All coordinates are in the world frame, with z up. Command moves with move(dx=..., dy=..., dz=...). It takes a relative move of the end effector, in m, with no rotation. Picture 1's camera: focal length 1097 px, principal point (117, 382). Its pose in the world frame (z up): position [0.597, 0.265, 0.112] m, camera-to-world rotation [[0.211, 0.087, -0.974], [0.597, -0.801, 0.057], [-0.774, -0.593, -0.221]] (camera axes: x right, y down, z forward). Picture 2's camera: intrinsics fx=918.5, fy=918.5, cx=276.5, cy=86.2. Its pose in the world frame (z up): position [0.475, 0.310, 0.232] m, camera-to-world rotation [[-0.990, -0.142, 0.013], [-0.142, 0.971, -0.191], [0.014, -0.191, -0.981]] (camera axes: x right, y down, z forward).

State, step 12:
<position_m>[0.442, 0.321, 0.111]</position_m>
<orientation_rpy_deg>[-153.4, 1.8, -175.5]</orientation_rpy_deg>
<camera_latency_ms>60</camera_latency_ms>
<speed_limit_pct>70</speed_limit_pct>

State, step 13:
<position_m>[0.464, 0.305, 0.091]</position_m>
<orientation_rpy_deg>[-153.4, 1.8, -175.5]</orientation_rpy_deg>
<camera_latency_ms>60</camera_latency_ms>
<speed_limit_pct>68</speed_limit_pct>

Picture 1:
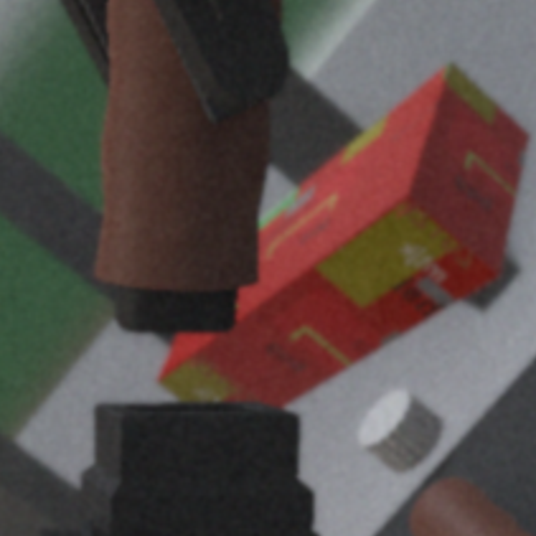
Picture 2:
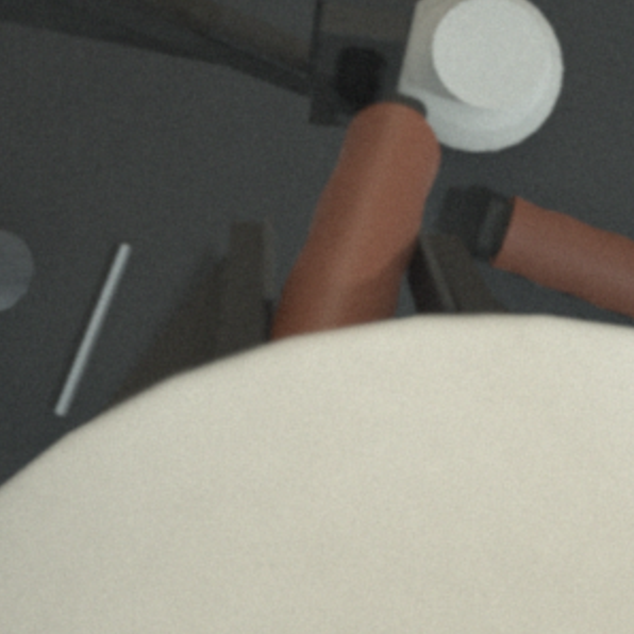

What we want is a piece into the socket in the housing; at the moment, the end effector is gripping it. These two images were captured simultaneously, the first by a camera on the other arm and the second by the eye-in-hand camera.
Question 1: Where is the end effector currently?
[0.464, 0.305, 0.091]
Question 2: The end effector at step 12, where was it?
[0.442, 0.321, 0.111]
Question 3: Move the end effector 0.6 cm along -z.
move(dx=0.000, dy=0.000, dz=-0.006)
